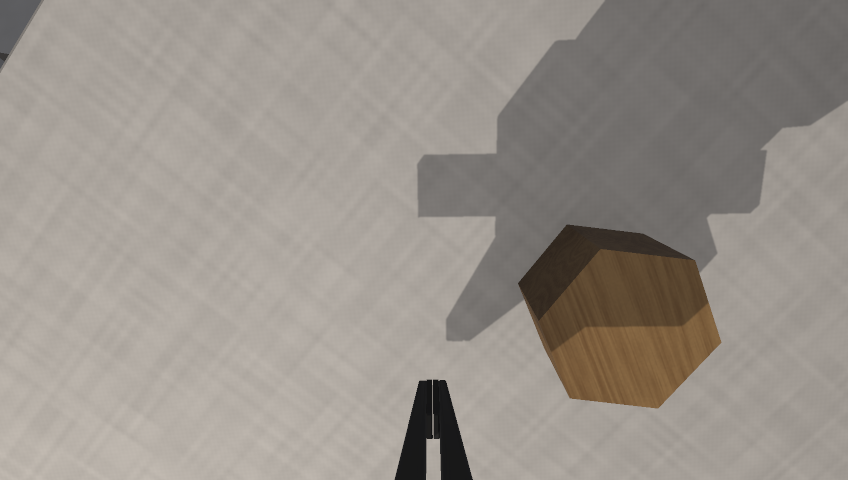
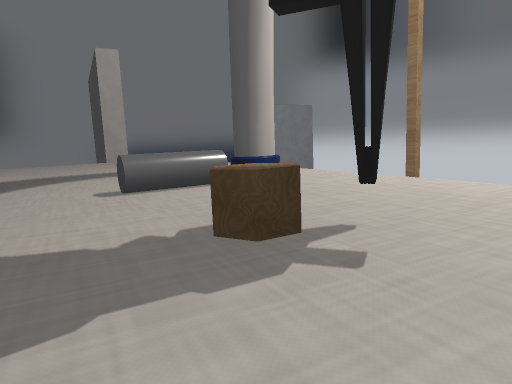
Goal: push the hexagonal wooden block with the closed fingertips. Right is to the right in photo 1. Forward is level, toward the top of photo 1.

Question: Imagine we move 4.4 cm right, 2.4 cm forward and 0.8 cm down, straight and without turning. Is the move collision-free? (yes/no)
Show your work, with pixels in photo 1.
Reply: Path of the gripper's tip: (432, 390) to (580, 305)
Height above the table: 2.1 cm to 1.3 cm
After 3.0 cm, a finger hits the hexagonal wooden block at (550, 348).
Answer: no
